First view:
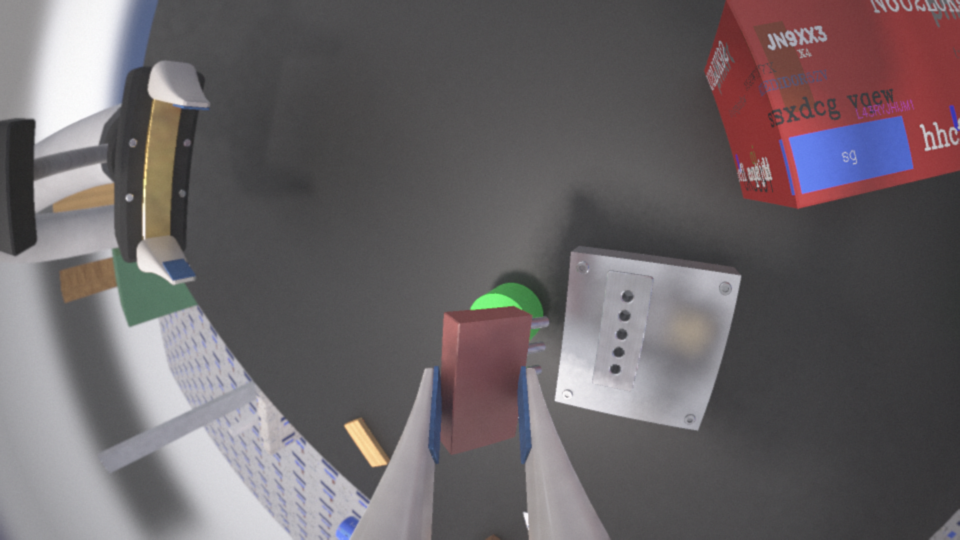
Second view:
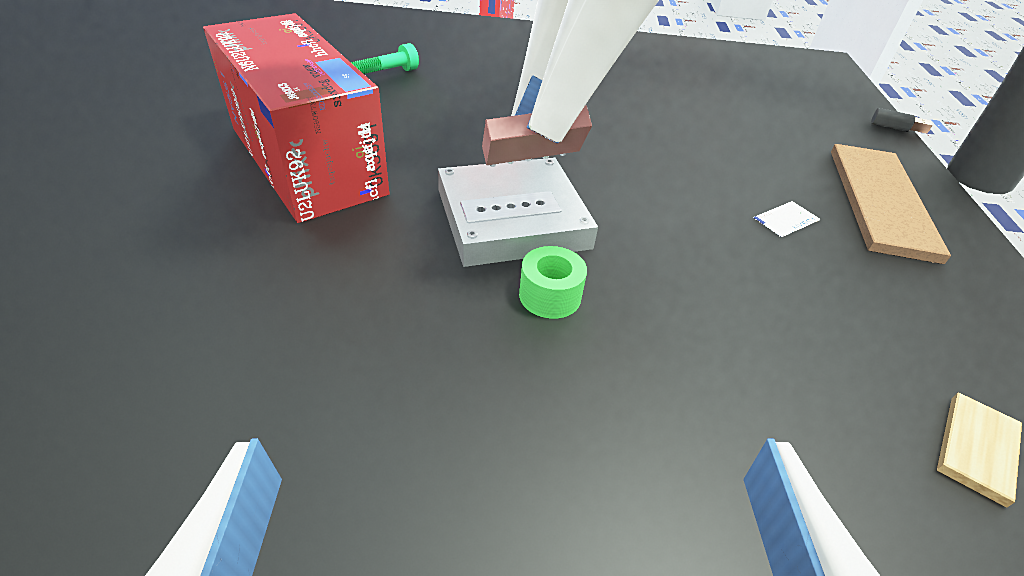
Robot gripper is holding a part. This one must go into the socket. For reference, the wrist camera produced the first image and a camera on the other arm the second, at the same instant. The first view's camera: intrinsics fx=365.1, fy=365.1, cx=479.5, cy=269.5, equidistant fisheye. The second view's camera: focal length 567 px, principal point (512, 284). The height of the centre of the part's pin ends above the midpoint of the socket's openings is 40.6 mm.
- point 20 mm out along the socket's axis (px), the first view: (614, 356)
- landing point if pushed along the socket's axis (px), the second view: (521, 230)
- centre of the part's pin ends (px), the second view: (528, 158)
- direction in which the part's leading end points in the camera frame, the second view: [-0.12, 0.23, 0.97]
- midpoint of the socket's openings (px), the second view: (510, 205)
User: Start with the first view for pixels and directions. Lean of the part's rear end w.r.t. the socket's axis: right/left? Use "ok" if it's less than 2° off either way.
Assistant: left
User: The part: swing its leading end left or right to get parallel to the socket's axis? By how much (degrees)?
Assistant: 32.9° left
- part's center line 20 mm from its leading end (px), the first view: (483, 381)
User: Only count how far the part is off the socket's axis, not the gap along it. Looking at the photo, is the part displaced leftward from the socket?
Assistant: Yes
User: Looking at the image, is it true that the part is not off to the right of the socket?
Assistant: Yes
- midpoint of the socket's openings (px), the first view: (621, 335)
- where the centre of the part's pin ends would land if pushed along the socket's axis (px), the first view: (571, 324)
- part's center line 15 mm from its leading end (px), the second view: (533, 142)
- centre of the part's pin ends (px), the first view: (538, 369)
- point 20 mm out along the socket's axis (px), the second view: (513, 172)
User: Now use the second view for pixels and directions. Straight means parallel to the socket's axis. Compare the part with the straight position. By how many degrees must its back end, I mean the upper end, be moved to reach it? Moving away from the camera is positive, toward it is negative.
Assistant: +32.9°
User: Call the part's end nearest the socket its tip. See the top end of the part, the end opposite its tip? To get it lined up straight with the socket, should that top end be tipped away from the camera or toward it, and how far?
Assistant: Away from the camera, 32.9 degrees.
